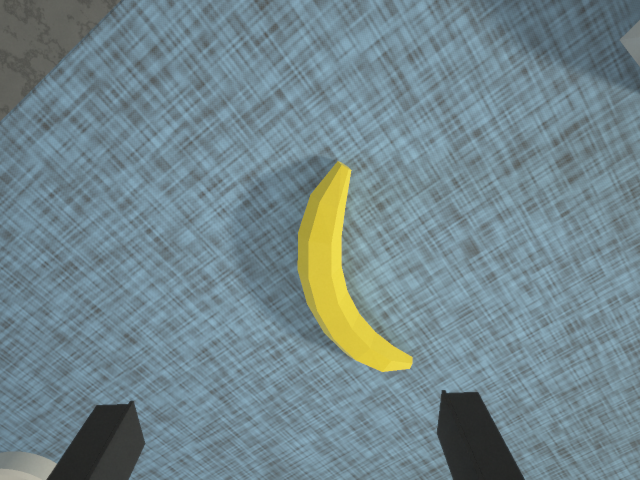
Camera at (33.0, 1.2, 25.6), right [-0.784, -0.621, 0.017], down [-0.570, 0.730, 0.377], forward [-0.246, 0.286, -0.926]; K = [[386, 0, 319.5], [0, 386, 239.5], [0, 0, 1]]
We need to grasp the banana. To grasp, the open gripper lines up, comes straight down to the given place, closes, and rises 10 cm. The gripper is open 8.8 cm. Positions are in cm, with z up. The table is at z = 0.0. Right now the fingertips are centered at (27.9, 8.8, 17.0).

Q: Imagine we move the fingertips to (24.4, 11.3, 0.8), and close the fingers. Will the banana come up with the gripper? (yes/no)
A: yes

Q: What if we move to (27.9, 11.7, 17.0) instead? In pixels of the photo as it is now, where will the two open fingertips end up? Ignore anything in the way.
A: (95, 476) and (374, 466)

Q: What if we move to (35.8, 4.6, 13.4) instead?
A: (19, 117) and (315, 108)

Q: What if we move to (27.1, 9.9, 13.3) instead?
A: (183, 372) and (406, 365)

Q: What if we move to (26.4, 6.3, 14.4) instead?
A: (245, 338) and (499, 329)

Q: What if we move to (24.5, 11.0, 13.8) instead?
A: (221, 427) and (437, 419)

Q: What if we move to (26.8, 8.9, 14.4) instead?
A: (195, 379) and (437, 370)

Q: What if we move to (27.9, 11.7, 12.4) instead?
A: (151, 374) and (358, 367)
